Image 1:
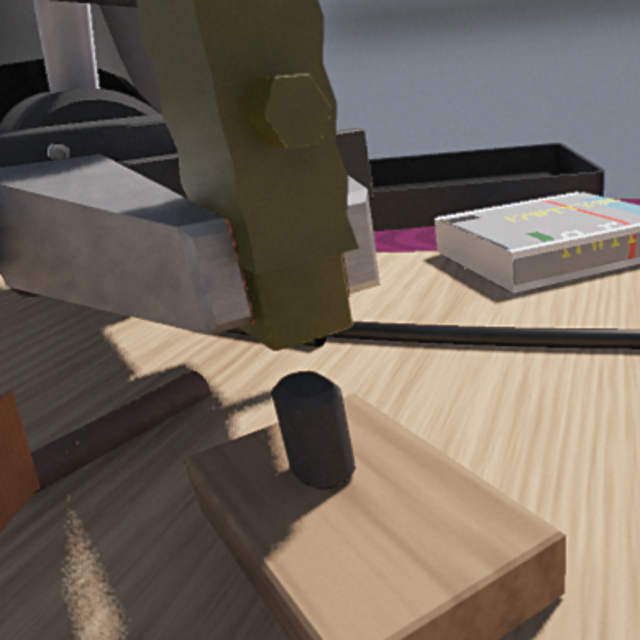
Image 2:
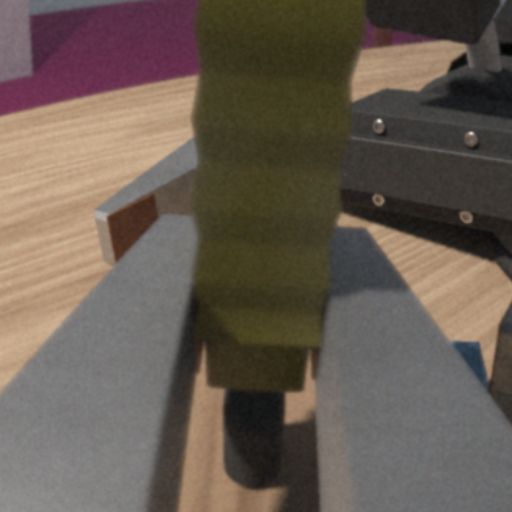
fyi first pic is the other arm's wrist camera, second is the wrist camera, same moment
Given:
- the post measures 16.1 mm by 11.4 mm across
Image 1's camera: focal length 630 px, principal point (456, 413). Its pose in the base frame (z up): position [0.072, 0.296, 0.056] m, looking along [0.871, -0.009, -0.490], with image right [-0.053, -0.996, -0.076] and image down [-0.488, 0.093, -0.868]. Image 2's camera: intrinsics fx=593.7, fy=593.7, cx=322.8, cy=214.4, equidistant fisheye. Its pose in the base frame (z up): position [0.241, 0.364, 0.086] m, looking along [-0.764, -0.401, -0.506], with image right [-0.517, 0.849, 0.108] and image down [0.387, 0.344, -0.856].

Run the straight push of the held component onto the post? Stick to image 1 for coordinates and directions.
Yes. It's lined up and straight, so push it straight on.
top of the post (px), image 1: (304, 383)
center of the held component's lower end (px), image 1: (291, 324)
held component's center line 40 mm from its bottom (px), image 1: (236, 74)
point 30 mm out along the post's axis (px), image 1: (269, 223)
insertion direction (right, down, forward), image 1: [0.08, 0.87, 0.49]
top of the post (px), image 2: (254, 394)
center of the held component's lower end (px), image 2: (257, 347)
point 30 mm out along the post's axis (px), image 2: (262, 261)
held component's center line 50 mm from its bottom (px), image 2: (277, 52)
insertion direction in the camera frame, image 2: [-0.11, 0.86, 0.51]
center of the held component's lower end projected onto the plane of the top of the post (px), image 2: (254, 394)
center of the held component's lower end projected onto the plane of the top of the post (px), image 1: (304, 383)

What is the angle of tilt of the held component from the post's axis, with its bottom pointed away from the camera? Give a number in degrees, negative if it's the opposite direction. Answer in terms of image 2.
0
